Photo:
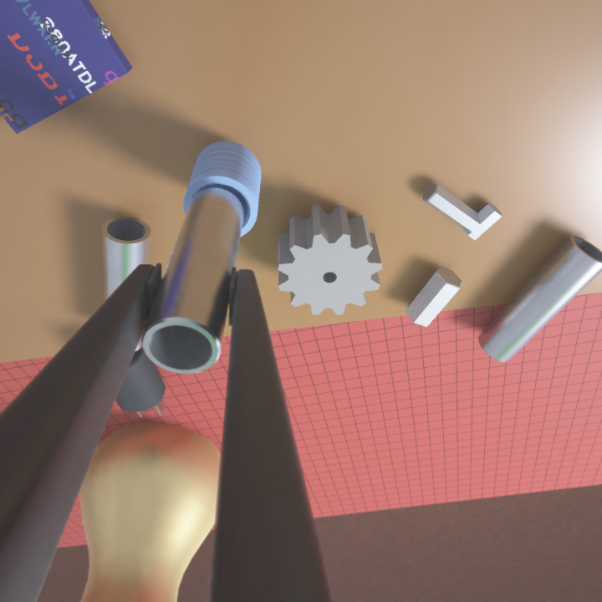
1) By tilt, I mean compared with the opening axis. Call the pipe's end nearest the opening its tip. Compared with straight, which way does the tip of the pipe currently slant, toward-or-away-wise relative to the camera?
Away from the camera
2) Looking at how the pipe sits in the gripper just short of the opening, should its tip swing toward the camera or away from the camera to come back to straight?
Its tip should swing 2° toward the camera.
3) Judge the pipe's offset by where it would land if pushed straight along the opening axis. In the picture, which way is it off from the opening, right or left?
left
